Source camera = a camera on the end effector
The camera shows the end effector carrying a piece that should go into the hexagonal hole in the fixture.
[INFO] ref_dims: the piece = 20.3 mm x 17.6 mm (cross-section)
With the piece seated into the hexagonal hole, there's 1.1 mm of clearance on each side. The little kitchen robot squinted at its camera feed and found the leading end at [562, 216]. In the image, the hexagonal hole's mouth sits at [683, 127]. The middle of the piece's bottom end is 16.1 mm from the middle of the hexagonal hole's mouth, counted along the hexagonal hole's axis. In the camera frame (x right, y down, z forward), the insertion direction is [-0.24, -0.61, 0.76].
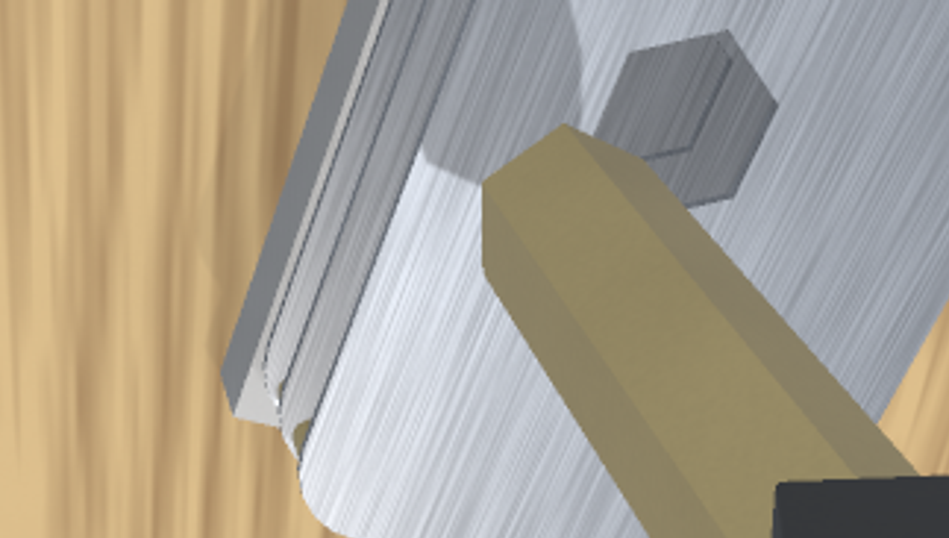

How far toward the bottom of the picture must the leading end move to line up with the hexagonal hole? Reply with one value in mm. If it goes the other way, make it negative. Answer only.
-1.8
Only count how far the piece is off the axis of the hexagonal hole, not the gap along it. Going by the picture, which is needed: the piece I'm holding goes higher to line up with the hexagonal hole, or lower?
higher
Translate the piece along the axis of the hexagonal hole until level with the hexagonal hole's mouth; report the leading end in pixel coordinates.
[521, 158]
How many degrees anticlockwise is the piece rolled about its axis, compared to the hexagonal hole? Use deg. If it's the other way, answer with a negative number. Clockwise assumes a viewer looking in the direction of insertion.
24
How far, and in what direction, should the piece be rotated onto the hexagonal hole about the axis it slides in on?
24 degrees clockwise
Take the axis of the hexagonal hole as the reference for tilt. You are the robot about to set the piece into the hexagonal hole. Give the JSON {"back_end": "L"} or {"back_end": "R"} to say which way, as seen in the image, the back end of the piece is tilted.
{"back_end": "R"}
